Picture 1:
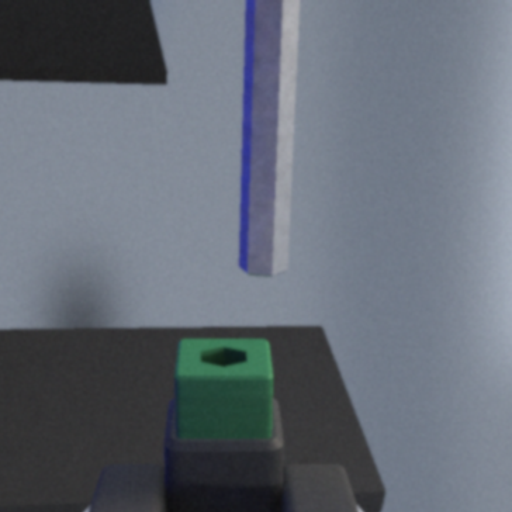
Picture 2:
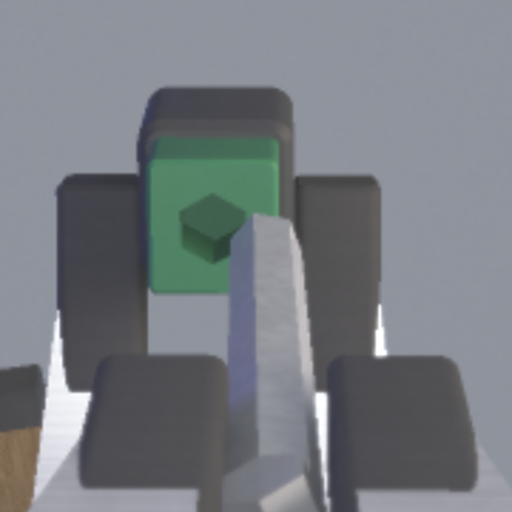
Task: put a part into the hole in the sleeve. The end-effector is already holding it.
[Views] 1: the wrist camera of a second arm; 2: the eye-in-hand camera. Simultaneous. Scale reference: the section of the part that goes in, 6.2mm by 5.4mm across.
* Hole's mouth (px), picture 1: [223, 356]
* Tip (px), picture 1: [262, 271]
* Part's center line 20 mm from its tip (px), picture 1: [268, 108]
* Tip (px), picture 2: [265, 244]
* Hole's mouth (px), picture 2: [212, 229]
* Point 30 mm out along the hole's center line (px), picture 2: [199, 346]
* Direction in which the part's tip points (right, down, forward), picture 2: [0.00, -0.24, 0.97]
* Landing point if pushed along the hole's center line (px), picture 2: [266, 208]
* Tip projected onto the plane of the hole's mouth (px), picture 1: [261, 350]

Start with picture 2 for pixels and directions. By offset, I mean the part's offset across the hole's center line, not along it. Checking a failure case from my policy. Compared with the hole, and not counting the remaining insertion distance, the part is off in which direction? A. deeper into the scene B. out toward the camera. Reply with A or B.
B

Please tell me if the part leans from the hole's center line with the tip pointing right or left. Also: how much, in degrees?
1° left

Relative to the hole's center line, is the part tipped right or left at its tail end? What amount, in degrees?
1° right

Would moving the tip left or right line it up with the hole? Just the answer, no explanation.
Left

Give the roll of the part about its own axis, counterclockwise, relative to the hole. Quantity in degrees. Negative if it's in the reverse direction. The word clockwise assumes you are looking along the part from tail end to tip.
20

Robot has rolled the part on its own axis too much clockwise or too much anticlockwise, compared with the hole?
anticlockwise
